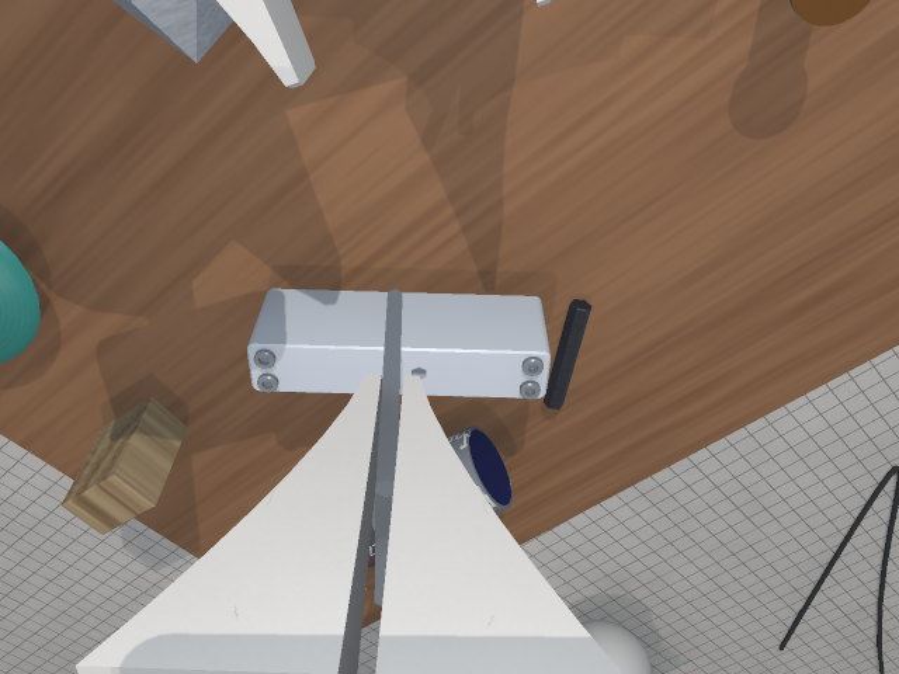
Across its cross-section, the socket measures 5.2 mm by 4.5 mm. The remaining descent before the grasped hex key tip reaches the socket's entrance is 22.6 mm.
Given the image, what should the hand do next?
Tilt the grasped hex key's tail end 2° left and 4° farther from the camera, pivoting on its tip. Shift the grasped hex key 8 mm right and 42 mm farther from the camera. Then guide it straight in.
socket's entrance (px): (419, 373)
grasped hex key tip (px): (395, 295)
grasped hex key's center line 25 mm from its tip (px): (392, 348)
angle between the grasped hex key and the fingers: 4°
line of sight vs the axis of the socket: 38°
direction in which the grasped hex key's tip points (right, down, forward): [-0.04, -0.52, 0.85]
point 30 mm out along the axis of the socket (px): (415, 440)
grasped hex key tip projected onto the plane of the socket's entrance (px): (399, 252)
